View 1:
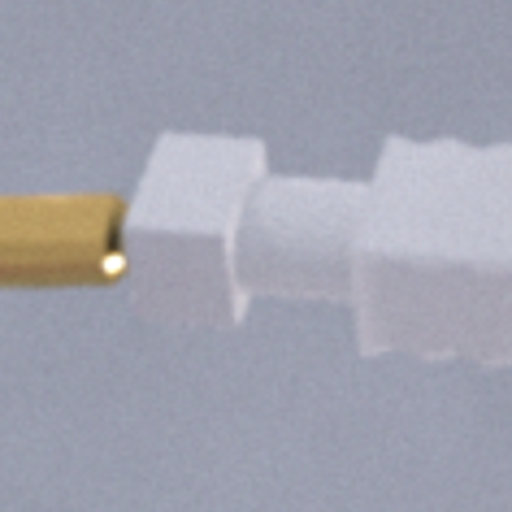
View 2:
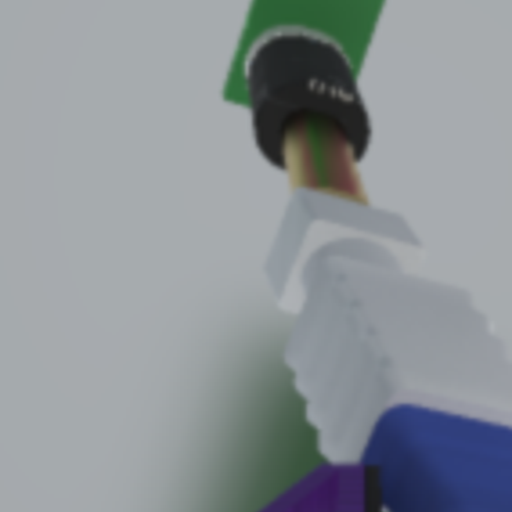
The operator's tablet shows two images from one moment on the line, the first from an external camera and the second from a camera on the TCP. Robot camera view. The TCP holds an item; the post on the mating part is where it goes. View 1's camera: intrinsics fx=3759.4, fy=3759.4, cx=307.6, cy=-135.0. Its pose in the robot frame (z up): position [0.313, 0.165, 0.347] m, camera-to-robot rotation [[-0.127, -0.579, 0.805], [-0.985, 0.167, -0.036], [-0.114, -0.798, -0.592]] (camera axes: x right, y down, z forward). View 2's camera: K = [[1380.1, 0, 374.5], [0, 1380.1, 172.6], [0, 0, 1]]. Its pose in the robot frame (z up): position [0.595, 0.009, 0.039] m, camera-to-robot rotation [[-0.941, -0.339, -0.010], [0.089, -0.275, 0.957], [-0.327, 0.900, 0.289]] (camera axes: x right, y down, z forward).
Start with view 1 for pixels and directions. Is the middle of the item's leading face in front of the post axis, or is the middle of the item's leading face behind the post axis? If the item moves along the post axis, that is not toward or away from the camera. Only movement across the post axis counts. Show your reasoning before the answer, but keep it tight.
View 1: leading end at (148, 225), post at (126, 239)
View 2: leading end at (333, 243), post at (334, 220)
Let g be the gap along the axis, d the offset away from view 1's camera, and s the offset downward in view 1
s ≈ -1.4 mm
In view 1 it looks 2.2 mm out along the axis: 0.98 g + 0.19 d = 2.2
In view 2 it looks 2.9 mm out along the axis: 0.39 g - 0.89 d - 0.26 s = 2.9
Solving: g = 2.6 mm, d = -1.7 mm
Final answer: In front
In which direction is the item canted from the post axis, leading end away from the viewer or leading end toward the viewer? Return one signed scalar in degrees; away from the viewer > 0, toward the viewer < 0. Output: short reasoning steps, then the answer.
If it were straight, the item would be seen about 79° from end-on
It's seen about 74° from end-on
Its tail end leans 79 - 74 = 5° toward the viewer, so its leading end points away from the viewer
Final answer: 5
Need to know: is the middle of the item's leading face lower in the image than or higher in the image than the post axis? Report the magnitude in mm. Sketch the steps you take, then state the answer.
Leading end at (148, 225), post at (126, 239)
Gap along the axis ≈ 2.6 mm
Pushed straight on, it lands at (123, 225)
Its miss has a component of 13.8 px toward the top of the picture
Scale that way ≈ 10.08 px/mm
Offset = 13.8 / 10.08 = 1.4 mm
Final answer: 1.4 mm higher
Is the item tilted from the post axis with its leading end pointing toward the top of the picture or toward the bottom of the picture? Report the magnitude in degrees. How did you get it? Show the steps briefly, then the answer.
Leading end at (148, 225)
30 mm back along its center line: (443, 249)
If it were straight, that would be at (448, 218)
The difference has a component of 30.8 px toward the bottom of the picture
At about 10.27 px/mm, that's 30.8 / 10.27 = 3.0 mm
Its tail end leans asin(3.0 / 30) = 6° that way, so its leading end points toward the top of the picture
Final answer: 6° up
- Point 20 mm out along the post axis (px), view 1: (324, 235)
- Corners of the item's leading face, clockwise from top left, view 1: (161, 128), (175, 223), (135, 323), (120, 227)
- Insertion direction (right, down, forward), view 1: [-0.99, 0.04, 0.14]
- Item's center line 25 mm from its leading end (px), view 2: (384, 335)
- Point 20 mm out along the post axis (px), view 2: (351, 285)
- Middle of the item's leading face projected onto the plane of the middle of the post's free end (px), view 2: (332, 235)
